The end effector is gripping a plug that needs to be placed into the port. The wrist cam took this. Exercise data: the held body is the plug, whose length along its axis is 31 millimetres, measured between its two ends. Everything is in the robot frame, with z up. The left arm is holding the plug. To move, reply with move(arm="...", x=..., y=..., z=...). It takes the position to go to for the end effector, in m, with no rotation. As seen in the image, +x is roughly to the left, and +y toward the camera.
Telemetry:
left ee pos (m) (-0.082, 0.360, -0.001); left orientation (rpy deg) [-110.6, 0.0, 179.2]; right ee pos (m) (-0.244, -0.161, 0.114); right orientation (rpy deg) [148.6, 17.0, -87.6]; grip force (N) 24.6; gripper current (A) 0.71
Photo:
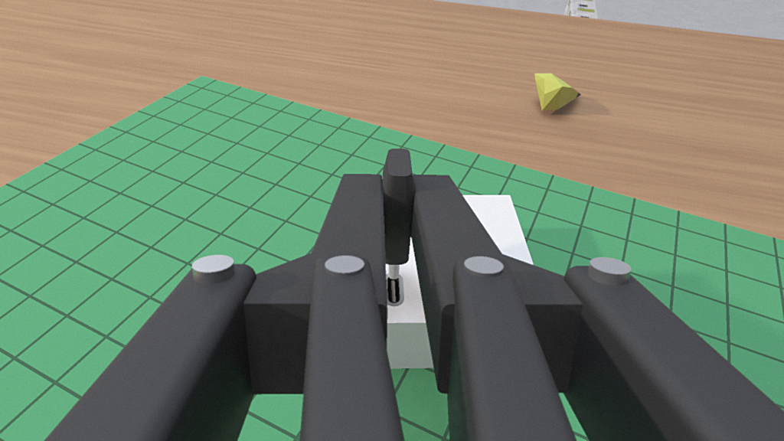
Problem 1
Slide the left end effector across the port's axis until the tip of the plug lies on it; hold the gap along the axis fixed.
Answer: move(arm="left", x=-0.082, y=0.363, z=-0.001)
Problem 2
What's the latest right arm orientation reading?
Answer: [148.6, 17.0, -87.6]
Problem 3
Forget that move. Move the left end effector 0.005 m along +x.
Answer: move(arm="left", x=-0.077, y=0.360, z=-0.001)
